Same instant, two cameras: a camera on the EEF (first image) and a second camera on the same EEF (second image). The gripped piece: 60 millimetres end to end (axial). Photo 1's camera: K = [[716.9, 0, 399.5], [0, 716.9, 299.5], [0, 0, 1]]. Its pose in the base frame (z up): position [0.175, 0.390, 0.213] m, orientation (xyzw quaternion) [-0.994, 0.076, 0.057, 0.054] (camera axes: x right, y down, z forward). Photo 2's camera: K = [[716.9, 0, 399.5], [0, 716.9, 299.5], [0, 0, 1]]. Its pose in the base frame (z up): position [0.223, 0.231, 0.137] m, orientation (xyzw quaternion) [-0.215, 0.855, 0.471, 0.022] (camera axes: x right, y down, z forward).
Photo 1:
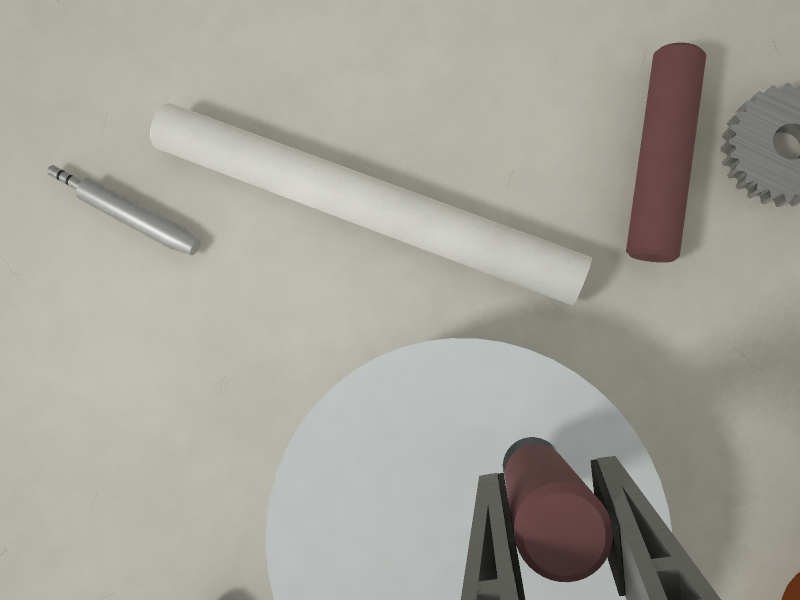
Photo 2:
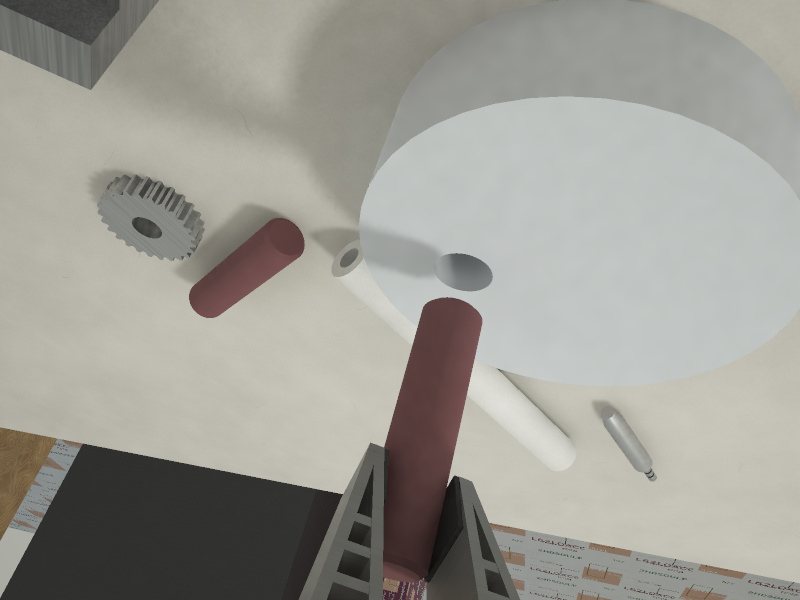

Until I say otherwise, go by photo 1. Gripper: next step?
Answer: It's lined up and straight, so slide it straight in.

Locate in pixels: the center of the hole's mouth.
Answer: (532, 467)

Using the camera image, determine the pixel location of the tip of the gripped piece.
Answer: (536, 475)

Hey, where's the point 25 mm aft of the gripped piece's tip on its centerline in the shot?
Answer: (544, 493)

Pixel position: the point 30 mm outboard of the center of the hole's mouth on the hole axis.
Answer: (541, 486)

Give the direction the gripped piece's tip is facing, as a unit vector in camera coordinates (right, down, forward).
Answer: [0.12, 0.10, 0.99]

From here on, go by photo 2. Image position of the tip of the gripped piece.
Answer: (453, 312)

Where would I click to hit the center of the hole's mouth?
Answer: (462, 272)

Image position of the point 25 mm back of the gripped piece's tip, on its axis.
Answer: (430, 406)

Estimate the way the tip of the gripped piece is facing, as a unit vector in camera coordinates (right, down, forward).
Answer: [0.24, -0.79, 0.56]

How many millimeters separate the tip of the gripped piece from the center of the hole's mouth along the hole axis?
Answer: 12 mm

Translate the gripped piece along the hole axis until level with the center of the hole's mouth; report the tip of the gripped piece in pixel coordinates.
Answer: (463, 272)

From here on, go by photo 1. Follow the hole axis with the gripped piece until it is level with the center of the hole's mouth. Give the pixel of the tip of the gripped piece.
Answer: (532, 467)
